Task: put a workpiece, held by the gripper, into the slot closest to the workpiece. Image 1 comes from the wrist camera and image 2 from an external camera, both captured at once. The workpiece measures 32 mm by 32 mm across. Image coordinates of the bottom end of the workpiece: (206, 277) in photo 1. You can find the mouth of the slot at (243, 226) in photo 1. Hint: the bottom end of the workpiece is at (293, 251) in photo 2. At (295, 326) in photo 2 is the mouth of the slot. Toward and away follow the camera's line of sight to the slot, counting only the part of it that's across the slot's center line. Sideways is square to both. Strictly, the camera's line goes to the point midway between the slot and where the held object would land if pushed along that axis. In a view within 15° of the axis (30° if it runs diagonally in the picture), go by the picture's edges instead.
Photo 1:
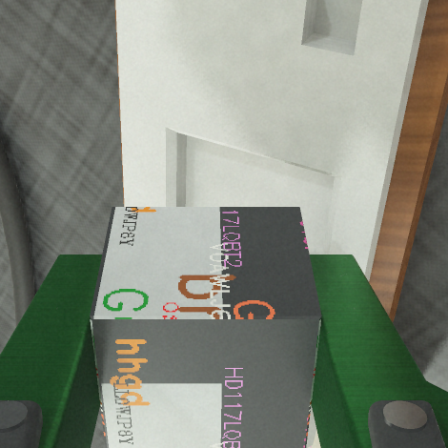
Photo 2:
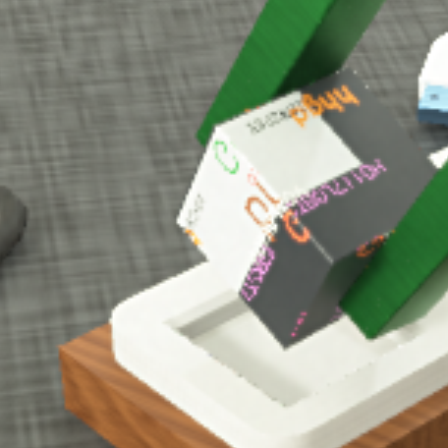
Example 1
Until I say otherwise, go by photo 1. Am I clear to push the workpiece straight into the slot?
No. Swing the workpiece's rear end 23 deg to the left and 13 deg away from the viewer, pivoting on its leading end. Roll it 2 deg clockwise, as seen from its rear end. Then guide it straight in.
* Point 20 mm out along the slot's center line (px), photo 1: (198, 286)
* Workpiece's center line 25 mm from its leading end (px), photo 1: (205, 385)
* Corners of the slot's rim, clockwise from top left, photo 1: (172, 135), (331, 181), (311, 312), (172, 262)
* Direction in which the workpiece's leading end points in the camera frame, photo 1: [0.00, -0.53, 0.85]
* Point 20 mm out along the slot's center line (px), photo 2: (294, 237)
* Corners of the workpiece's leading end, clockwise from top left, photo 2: (174, 219), (302, 158), (408, 281), (284, 351)
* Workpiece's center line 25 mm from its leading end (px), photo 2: (337, 167)
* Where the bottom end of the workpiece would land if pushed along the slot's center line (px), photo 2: (295, 327)
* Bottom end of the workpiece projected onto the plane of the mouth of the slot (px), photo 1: (244, 227)
